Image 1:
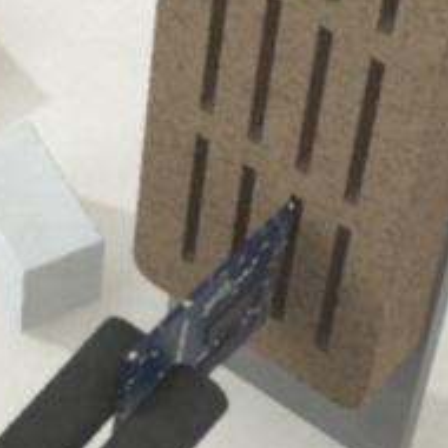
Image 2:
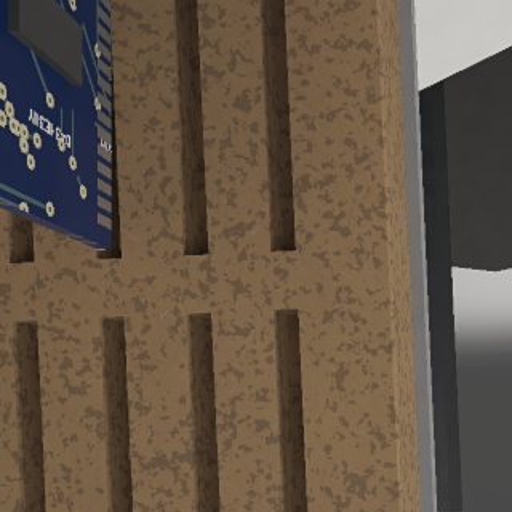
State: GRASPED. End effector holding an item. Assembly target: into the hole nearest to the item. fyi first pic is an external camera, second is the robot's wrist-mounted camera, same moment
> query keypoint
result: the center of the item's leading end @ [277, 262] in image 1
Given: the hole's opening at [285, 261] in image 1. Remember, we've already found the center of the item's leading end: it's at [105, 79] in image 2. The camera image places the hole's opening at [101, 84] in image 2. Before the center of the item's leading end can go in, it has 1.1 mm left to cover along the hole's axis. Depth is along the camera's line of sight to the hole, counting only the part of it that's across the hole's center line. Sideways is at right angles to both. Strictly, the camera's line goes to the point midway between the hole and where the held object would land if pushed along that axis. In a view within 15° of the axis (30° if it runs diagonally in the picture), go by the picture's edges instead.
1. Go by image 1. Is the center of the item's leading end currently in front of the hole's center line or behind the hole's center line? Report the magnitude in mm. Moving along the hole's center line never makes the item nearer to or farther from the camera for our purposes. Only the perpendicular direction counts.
0.4 mm behind
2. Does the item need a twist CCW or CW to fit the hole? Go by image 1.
It needs a 3° twist CCW.
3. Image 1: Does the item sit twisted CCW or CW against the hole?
It sits twisted 3° CW.
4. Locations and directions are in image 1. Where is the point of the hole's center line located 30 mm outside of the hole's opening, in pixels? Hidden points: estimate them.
[191, 367]
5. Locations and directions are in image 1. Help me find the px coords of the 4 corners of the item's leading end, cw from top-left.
[288, 200], [295, 206], [267, 319], [260, 315]
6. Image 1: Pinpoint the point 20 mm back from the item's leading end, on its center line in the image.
[208, 327]
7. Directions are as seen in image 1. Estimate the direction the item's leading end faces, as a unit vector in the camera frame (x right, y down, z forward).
[0.65, -0.63, 0.43]
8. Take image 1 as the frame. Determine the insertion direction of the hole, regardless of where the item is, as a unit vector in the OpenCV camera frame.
[0.59, -0.67, 0.45]
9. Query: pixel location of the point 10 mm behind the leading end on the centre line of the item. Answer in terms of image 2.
[65, 42]
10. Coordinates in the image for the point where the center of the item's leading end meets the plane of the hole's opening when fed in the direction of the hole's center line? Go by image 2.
[109, 83]
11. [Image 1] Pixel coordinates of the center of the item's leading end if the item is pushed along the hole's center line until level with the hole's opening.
[281, 258]
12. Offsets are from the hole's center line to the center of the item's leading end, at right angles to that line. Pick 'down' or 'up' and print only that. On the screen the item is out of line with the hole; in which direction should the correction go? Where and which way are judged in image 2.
down
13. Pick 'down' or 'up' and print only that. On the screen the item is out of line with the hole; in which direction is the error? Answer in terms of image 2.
up
